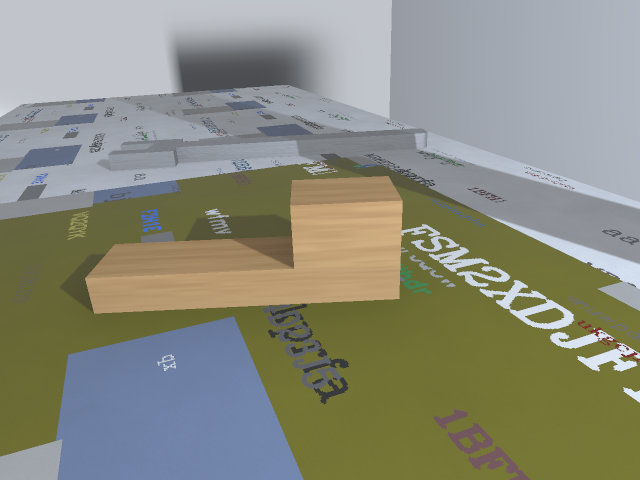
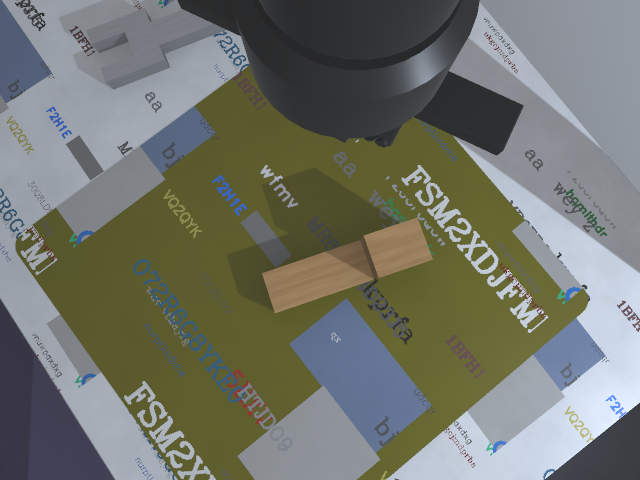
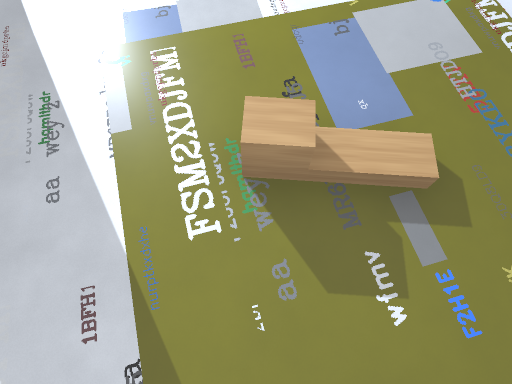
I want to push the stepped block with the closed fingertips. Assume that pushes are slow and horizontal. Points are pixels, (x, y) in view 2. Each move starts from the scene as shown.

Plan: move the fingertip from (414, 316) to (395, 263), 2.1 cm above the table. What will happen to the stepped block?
It slides, and turns counterclockwise by about 20° (seen from above).

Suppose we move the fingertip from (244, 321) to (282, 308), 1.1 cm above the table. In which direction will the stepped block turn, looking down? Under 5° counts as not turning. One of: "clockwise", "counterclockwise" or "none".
none
